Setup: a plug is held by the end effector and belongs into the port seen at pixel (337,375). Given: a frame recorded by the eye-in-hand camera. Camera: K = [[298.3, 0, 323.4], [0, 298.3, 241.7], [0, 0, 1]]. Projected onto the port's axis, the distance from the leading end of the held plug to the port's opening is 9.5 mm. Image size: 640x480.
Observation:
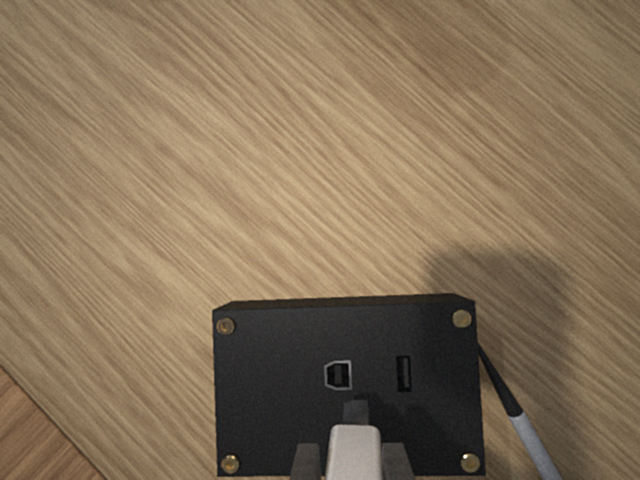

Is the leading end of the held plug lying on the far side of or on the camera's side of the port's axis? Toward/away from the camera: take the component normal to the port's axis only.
far side

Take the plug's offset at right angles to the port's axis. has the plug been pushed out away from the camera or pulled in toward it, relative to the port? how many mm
pushed out away from the camera, 7.3 mm

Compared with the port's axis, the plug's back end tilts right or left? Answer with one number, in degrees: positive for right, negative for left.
-4.2

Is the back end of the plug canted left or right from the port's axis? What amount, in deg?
4.2° left

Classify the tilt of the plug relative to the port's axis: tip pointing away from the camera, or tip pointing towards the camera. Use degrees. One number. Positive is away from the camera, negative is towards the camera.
-8.2

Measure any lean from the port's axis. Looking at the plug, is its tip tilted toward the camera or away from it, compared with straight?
toward

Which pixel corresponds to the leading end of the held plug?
(356, 411)

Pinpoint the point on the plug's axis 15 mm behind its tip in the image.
(355, 450)

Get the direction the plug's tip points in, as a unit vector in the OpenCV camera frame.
[0.12, -0.11, 0.99]

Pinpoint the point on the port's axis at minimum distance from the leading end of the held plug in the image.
(337, 387)
